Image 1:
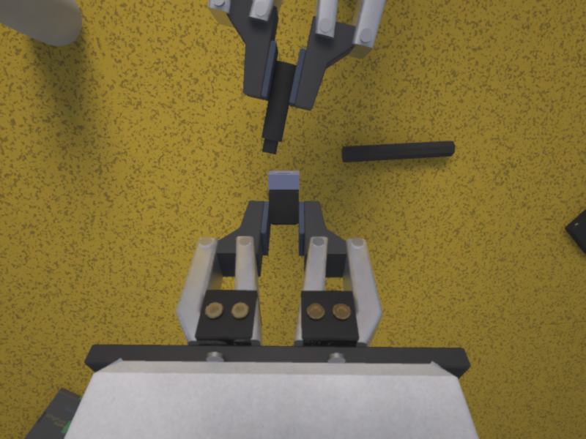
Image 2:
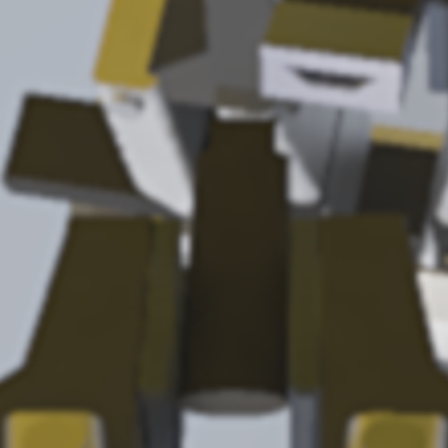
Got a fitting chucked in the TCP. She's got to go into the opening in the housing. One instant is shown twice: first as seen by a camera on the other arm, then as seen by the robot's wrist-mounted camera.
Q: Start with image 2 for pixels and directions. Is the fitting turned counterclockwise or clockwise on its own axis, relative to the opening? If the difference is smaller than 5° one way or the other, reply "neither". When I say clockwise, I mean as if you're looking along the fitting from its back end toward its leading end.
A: neither

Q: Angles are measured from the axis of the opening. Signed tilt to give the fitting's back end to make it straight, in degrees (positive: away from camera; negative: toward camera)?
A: +11°

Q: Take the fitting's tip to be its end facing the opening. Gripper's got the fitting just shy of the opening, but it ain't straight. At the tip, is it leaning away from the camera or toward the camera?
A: Away

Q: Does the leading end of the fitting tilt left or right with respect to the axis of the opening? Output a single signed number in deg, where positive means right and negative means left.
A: -10

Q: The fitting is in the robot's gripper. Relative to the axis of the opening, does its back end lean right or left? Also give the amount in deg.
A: Right, 10°

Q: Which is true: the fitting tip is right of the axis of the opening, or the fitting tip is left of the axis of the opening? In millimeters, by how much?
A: Left, 6.6 mm

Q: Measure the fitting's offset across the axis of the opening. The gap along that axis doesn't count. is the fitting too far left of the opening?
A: yes
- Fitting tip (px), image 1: (268, 153)
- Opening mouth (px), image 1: (283, 172)
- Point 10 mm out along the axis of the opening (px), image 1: (283, 149)
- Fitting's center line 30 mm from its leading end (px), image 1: (283, 79)
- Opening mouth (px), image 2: (330, 80)
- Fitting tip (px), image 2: (244, 120)
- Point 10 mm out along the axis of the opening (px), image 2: (308, 155)
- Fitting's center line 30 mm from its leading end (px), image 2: (235, 348)
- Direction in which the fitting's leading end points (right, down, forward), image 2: [0.03, -0.71, 0.70]
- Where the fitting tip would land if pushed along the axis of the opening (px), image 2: (264, 59)
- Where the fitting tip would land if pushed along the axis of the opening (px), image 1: (269, 171)
